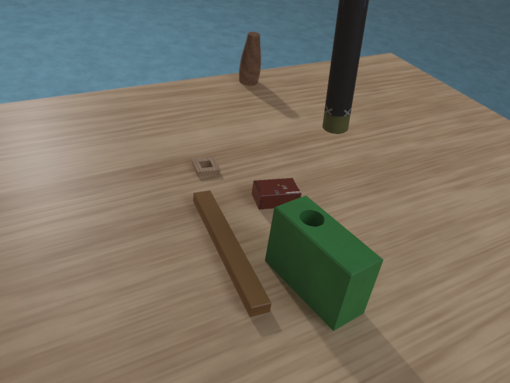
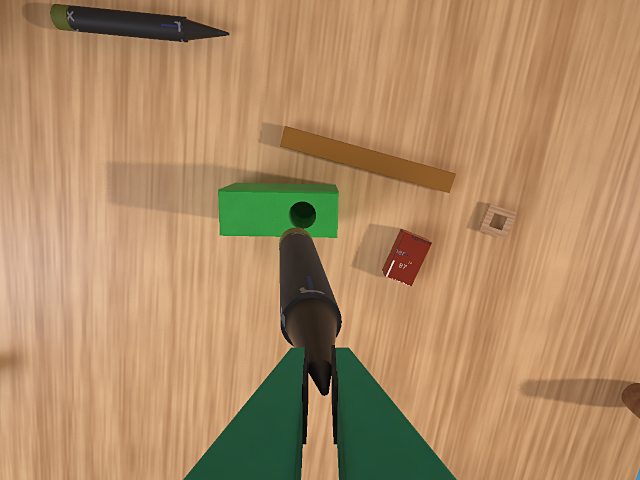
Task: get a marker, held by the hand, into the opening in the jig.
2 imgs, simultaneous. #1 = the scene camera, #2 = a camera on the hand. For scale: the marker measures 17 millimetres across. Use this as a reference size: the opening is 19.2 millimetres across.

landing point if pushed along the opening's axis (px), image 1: [313, 217]
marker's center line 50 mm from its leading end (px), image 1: [346, 54]
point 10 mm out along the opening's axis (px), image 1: [314, 207]
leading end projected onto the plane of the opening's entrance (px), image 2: [302, 217]
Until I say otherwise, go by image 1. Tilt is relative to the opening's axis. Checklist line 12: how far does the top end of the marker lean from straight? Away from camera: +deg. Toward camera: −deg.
3.7°
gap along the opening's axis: 76.0 mm
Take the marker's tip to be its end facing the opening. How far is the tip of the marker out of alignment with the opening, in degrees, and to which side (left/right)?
4.7 degrees, right
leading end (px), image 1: [335, 129]
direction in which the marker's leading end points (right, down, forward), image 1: [-0.05, 0.85, 0.53]
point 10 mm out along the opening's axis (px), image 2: [301, 217]
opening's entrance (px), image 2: [302, 215]
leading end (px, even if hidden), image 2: [295, 243]
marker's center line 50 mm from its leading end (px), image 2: [301, 273]
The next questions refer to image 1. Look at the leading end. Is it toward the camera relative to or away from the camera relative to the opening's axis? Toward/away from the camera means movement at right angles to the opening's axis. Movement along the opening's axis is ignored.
away
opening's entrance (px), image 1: [312, 218]
